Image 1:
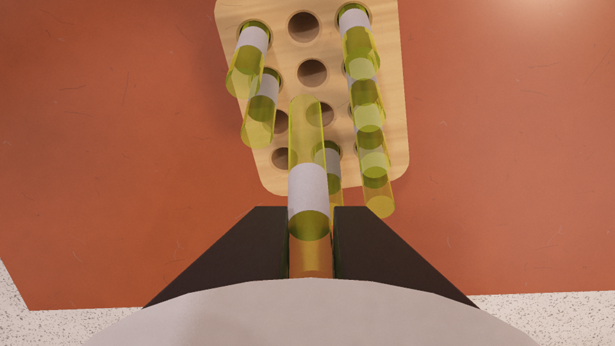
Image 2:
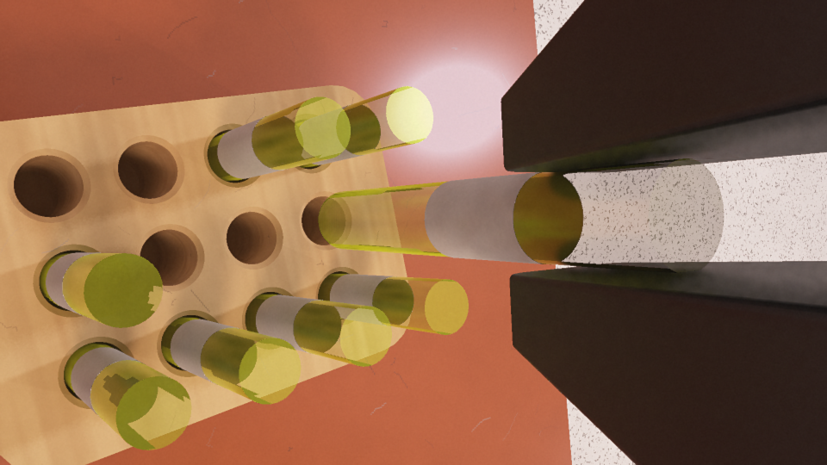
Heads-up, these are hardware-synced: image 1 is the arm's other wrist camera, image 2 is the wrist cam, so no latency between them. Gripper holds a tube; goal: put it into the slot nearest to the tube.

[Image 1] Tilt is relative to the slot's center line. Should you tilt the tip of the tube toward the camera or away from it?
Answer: away

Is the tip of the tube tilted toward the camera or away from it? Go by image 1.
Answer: toward

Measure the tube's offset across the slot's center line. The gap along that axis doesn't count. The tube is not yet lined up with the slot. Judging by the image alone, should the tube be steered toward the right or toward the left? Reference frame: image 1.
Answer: Toward the right

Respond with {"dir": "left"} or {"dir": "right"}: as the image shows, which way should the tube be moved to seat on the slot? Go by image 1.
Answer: {"dir": "right"}

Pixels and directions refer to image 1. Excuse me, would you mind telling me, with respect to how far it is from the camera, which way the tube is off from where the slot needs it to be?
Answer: Too near the camera

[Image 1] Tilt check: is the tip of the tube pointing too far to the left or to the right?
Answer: left

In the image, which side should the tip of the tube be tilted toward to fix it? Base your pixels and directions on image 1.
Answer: Right
